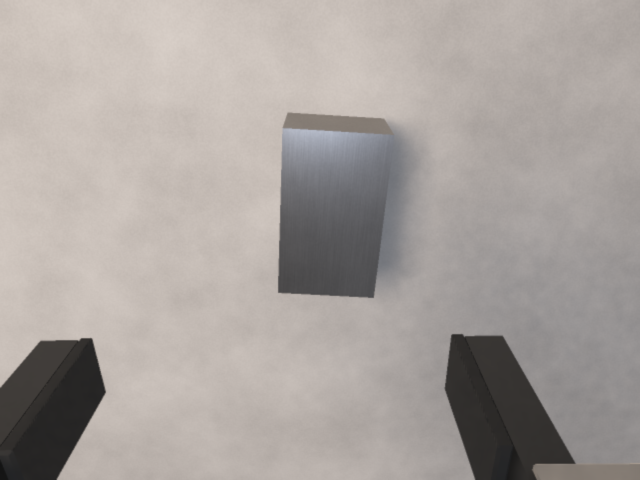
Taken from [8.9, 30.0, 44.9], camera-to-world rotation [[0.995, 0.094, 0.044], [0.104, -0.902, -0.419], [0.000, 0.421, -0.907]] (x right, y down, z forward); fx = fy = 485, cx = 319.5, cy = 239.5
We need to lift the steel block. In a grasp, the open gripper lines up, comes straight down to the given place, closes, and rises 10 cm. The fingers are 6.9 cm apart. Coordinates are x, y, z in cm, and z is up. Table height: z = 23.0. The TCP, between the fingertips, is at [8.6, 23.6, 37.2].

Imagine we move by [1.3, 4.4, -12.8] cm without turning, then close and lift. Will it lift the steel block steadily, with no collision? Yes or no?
No

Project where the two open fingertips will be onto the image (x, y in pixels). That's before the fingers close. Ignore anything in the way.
[253, 73] and [425, 71]

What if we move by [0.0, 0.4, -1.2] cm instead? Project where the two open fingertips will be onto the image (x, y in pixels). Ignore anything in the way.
[121, 314] and [437, 311]

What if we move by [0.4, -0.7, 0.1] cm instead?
[121, 396] and [461, 393]

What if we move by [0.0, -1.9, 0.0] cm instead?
[108, 435] and [428, 432]

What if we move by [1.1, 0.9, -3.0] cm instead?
[191, 261] and [469, 258]

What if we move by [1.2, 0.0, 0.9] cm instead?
[144, 402] and [521, 398]

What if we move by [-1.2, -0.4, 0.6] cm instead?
[23, 399] and [386, 395]

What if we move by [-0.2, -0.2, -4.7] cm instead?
[160, 262] and [400, 259]
